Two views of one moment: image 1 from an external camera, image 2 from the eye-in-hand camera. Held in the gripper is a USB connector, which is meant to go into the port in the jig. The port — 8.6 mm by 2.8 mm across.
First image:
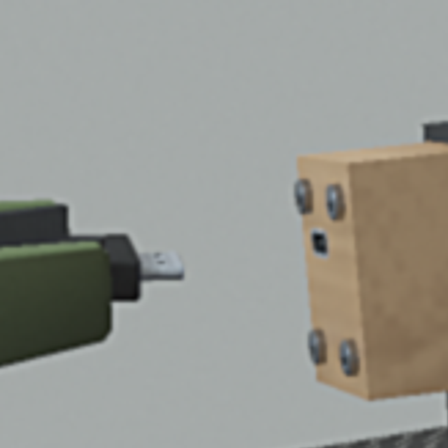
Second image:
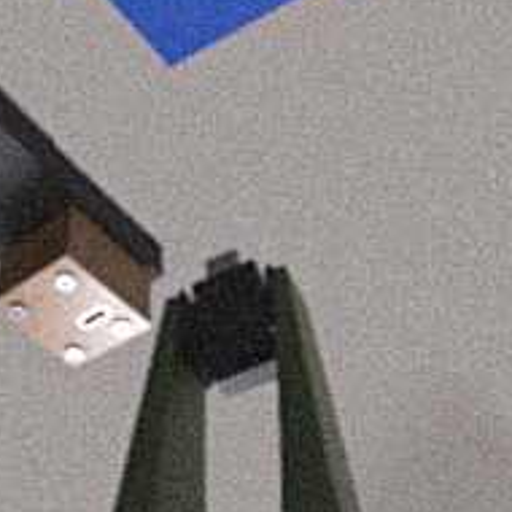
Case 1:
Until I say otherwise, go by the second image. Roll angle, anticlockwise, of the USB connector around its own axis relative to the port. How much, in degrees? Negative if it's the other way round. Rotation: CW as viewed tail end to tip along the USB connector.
-13
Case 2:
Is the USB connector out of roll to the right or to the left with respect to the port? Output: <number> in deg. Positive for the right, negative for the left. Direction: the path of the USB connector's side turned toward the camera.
13
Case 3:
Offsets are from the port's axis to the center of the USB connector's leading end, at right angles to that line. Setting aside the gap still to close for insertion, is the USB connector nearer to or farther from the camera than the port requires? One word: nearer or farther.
nearer
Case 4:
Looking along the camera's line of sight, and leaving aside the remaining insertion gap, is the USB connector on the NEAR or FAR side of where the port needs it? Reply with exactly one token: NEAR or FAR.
NEAR
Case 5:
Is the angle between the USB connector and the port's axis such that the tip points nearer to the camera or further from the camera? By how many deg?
nearer, 1°
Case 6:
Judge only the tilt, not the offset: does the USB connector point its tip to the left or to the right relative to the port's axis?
left
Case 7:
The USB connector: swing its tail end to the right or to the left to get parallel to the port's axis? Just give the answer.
left
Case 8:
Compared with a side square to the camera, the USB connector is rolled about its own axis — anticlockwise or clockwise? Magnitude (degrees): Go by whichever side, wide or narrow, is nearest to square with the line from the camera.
Hard to tell from this view: probably between 4° anticlockwise and 34° anticlockwise. A closer look or another angle would help.
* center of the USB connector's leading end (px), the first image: (180, 265)
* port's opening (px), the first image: (320, 243)
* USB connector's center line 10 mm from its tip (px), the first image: (115, 268)
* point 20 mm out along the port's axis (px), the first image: (180, 258)
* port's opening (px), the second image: (94, 317)
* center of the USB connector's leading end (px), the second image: (221, 257)
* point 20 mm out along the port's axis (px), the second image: (90, 376)
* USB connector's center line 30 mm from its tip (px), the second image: (247, 361)
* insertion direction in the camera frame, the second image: [-0.07, -0.52, 0.85]
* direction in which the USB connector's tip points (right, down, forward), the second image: [-0.17, -0.53, 0.83]
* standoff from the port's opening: 11.1 mm
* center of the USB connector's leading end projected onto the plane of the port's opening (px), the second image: (217, 225)
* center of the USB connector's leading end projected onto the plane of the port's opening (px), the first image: (252, 257)
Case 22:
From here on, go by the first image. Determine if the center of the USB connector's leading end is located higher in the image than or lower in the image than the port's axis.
lower
